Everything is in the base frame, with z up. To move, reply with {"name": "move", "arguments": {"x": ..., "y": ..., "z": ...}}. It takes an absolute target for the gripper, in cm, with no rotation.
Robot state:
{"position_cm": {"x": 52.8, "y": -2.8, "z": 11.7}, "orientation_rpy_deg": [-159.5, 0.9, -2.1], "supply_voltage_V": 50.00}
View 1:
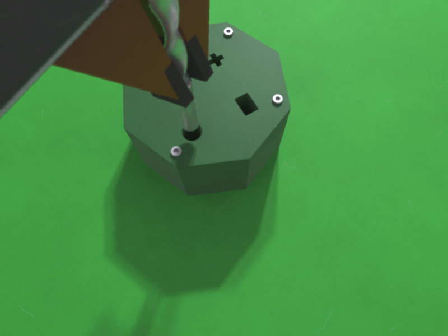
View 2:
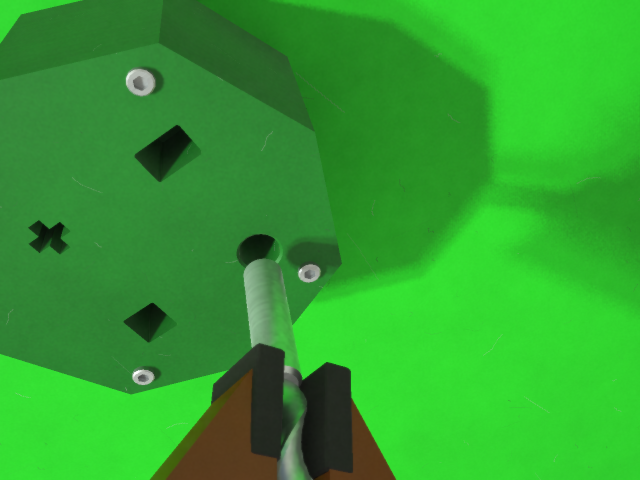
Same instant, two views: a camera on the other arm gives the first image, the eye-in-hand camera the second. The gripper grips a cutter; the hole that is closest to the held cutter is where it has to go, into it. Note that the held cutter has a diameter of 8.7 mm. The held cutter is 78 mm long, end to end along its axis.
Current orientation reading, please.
[-159.5, 0.9, -2.1]
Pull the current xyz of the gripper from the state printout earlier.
{"x": 52.8, "y": -2.8, "z": 11.7}
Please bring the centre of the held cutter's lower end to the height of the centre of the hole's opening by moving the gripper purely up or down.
{"name": "move", "arguments": {"x": 52.8, "y": -2.8, "z": 10.9}}
